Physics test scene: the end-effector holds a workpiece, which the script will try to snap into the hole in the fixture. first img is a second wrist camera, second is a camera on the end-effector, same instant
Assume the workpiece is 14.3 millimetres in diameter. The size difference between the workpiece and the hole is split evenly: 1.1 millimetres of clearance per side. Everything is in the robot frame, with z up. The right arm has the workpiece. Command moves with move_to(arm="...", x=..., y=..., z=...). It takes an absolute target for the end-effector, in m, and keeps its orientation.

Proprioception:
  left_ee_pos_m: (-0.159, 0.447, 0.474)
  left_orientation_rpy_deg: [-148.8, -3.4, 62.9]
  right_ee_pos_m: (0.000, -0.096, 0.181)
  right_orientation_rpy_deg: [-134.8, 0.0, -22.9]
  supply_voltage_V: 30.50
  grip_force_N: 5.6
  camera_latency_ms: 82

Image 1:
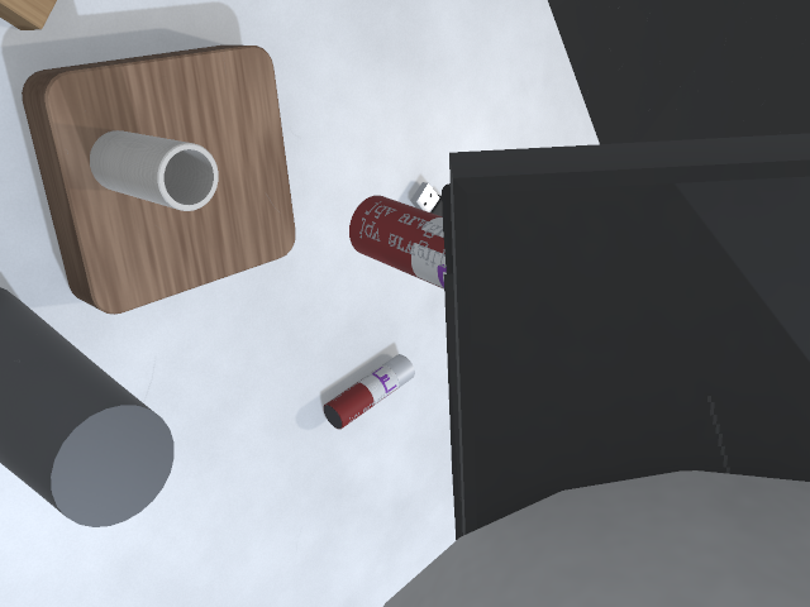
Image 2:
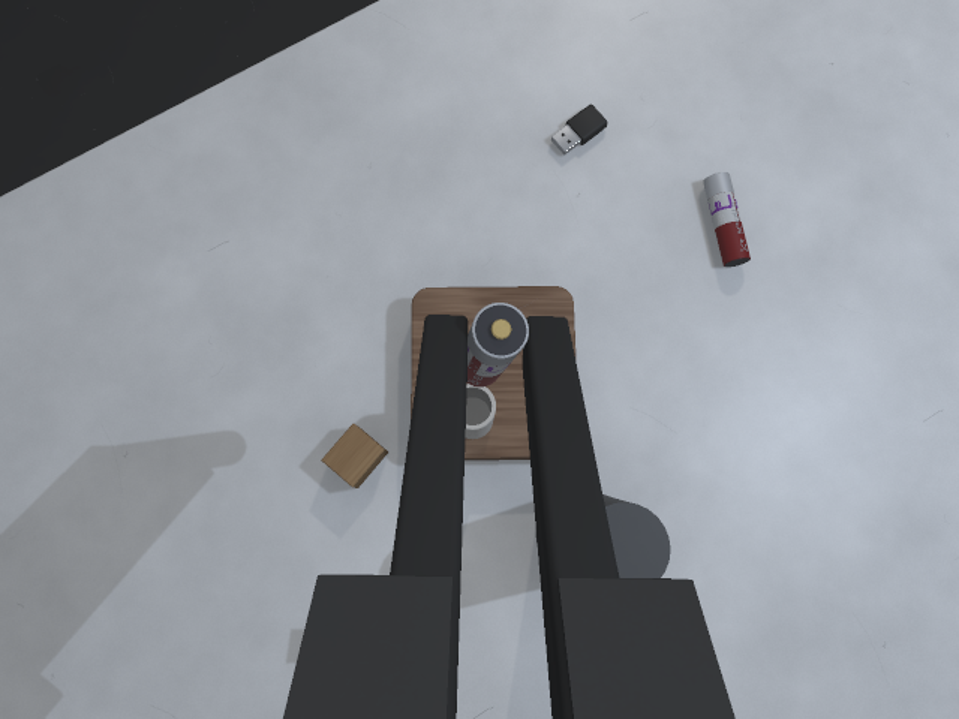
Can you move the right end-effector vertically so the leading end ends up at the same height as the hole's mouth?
move_to(arm="right", x=0.000, y=-0.096, z=0.103)

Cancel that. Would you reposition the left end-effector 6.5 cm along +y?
move_to(arm="left", x=-0.159, y=0.512, z=0.474)

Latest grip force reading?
5.6 N
